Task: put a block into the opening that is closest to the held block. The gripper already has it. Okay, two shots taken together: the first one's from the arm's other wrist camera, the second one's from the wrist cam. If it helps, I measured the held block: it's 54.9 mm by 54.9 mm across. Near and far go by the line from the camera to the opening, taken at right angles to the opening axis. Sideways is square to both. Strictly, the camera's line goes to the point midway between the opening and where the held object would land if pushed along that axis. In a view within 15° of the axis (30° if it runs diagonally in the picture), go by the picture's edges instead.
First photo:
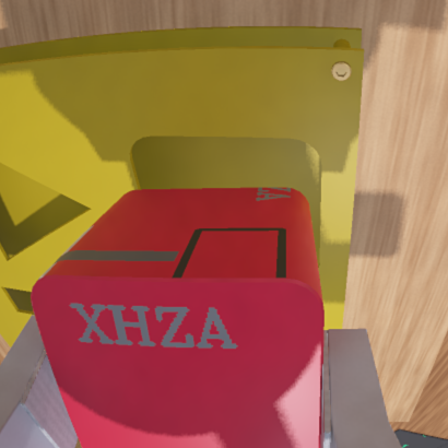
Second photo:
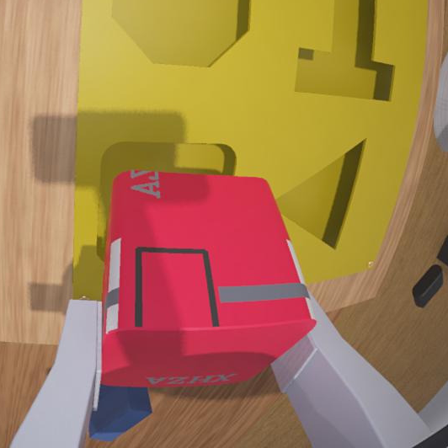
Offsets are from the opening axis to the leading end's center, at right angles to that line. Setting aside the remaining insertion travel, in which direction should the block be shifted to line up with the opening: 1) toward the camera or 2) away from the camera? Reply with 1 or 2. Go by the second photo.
2

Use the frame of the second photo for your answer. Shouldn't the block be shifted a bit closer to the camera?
No

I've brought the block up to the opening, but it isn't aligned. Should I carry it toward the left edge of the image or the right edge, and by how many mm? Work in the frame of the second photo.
The left edge, 1.6 mm

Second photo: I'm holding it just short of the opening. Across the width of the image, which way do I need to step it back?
To the left.

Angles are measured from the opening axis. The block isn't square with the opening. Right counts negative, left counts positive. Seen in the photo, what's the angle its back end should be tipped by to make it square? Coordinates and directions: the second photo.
-16.2°

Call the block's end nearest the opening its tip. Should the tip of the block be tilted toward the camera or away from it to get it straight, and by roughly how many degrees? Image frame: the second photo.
Away from the camera, 14.7°

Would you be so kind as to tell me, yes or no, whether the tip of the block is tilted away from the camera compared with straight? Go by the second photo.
No
